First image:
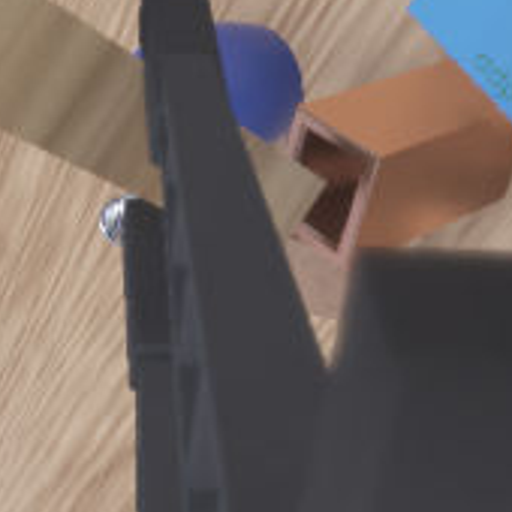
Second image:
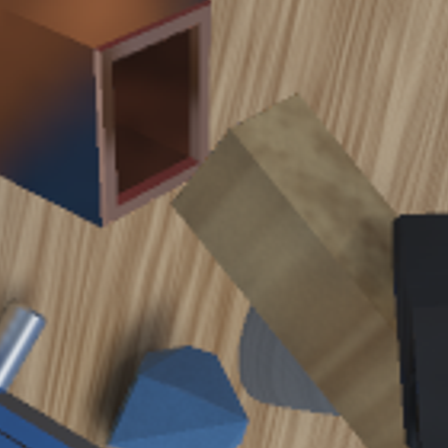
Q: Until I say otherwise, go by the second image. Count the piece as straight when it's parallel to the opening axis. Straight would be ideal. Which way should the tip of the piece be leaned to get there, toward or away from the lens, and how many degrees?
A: Away from the lens, 22°
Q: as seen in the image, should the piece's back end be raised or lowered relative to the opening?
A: it should be raised.
